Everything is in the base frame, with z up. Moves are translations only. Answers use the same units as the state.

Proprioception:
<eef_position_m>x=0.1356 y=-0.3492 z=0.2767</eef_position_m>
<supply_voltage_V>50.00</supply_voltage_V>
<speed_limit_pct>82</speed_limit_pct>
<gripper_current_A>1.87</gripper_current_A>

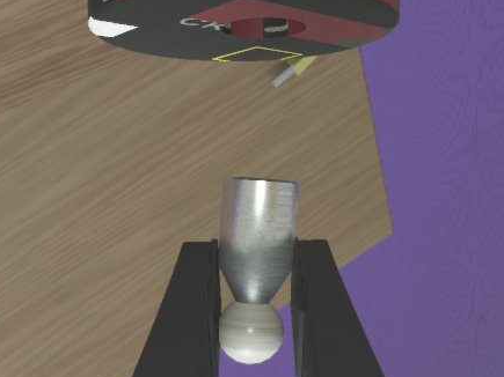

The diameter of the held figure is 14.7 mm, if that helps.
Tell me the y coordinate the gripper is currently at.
-0.3492 m

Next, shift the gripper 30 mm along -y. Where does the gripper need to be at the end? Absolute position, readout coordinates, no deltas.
x=0.1356 y=-0.3792 z=0.2767
